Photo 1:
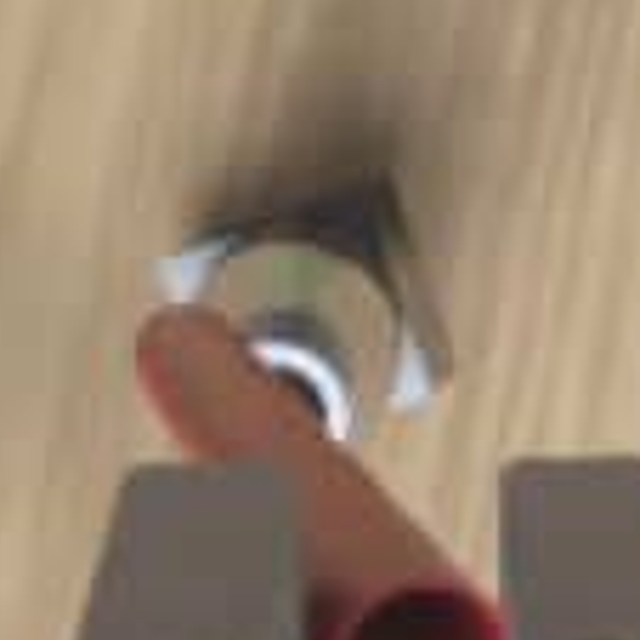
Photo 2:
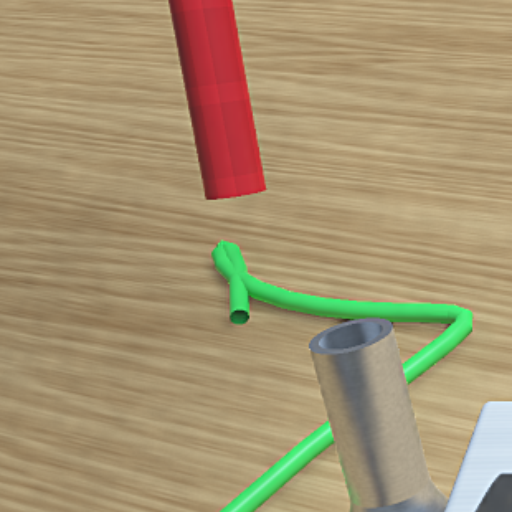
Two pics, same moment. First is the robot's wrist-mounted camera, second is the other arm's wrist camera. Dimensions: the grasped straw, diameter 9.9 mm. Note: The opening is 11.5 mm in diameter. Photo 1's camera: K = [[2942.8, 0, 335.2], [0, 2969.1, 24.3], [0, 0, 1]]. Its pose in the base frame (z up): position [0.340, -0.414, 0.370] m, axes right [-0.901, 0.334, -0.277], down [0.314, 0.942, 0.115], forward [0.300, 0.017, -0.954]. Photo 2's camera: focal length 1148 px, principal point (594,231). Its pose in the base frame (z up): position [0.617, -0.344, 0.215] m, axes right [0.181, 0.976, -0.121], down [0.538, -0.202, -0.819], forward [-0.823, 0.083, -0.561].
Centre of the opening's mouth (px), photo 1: (273,418)
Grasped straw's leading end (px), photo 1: (186,356)
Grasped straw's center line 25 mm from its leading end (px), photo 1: (216,396)
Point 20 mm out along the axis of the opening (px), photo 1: (265,451)
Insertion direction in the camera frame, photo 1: [0.02, -0.02, 1.00]
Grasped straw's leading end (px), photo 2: (236,194)
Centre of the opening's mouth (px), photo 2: (350,335)
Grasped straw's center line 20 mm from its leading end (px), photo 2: (214,75)
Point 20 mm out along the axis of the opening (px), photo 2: (324,231)
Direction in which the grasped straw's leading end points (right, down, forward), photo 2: [0.13, 0.98, 0.15]
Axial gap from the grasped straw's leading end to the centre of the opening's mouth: 30.2 mm
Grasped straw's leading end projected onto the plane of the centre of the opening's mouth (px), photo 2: (281,356)
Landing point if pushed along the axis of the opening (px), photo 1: (206,316)
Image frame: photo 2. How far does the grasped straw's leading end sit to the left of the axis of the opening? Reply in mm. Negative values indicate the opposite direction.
12.5
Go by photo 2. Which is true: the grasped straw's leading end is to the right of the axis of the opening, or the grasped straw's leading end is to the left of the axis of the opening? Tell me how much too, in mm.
12.5 mm left
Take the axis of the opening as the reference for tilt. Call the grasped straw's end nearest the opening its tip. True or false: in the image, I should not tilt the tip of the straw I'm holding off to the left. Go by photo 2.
True
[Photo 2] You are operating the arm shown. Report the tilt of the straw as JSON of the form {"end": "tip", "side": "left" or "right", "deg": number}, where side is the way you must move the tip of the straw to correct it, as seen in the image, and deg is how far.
{"end": "tip", "side": "right", "deg": 5}
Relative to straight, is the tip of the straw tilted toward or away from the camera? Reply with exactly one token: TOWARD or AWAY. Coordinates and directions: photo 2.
TOWARD
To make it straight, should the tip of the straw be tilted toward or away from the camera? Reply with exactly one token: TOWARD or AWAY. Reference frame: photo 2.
AWAY
